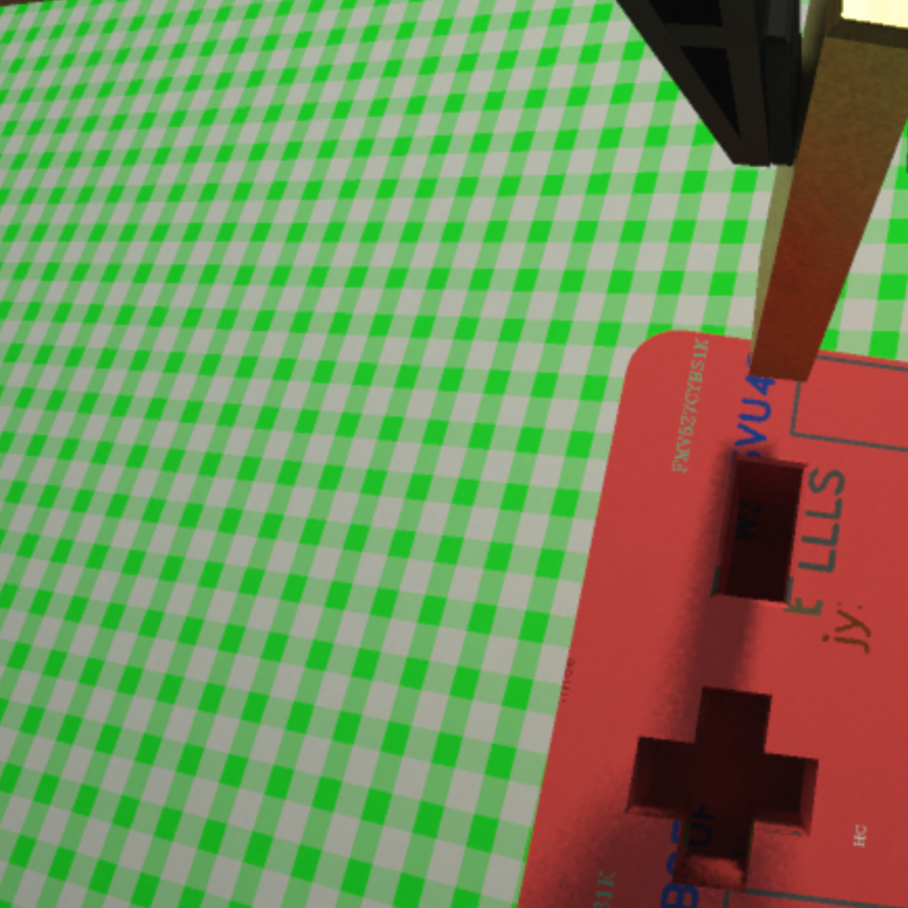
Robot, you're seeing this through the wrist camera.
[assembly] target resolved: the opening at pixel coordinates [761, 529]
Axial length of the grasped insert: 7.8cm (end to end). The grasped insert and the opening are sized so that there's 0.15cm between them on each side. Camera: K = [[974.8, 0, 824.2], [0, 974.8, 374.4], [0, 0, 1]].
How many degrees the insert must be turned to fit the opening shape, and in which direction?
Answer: 3° clockwise
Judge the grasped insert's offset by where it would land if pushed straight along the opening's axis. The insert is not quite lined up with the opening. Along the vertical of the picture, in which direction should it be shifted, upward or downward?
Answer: Downward
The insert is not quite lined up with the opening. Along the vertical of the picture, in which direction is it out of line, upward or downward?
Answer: Upward
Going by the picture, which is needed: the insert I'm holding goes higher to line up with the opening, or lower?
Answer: lower
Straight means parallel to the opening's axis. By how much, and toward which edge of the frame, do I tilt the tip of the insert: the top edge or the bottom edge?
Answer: 3° toward the top edge
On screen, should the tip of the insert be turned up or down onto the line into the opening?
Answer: up
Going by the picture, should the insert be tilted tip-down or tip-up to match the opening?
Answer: tip-up
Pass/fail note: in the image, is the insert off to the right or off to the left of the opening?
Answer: Off to the right
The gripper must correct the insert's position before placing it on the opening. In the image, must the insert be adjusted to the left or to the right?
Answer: To the left
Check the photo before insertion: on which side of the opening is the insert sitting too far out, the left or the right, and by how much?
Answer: The right, 2.4 mm
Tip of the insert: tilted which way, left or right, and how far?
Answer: 5° to the left
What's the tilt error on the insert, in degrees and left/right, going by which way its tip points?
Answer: 5° left
